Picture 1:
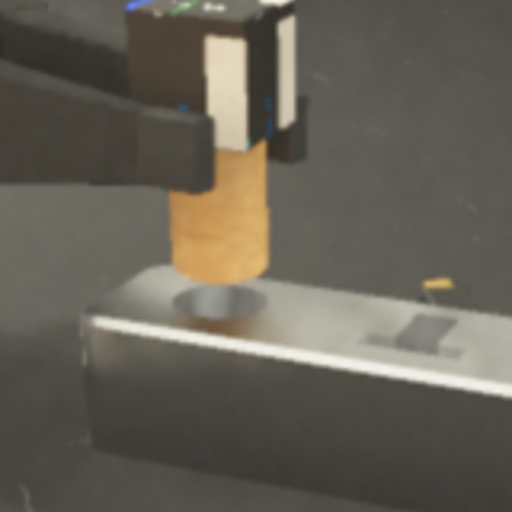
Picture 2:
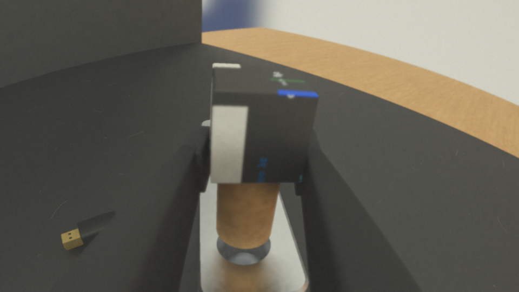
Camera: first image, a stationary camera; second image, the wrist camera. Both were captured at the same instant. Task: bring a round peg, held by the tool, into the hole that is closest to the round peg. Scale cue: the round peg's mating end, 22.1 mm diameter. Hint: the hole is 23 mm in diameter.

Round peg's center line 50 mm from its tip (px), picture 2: [255, 116]
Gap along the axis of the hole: 8 mm
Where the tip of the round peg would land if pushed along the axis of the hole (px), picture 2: [243, 243]
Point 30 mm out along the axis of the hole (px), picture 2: [245, 188]
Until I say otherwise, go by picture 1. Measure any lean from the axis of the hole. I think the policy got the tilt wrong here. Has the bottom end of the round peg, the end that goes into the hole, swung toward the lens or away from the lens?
away
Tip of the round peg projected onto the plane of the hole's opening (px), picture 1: [221, 300]
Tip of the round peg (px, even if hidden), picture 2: [243, 230]
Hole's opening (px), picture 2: [243, 243]
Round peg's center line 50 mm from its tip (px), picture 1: [213, 59]
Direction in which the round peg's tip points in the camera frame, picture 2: [-0.10, 0.87, 0.49]
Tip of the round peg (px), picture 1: [220, 269]
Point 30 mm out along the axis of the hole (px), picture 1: [218, 179]
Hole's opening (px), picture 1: [220, 300]
